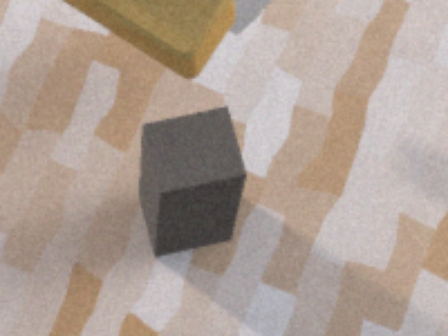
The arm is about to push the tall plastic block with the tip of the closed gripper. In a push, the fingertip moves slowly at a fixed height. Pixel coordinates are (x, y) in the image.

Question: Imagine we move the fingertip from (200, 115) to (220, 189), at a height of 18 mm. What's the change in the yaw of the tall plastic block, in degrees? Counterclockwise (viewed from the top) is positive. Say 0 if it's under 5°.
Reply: -44

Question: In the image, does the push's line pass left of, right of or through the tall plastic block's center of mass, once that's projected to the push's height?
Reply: Right of it

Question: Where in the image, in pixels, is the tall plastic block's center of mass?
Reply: (189, 185)

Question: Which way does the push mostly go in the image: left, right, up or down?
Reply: down
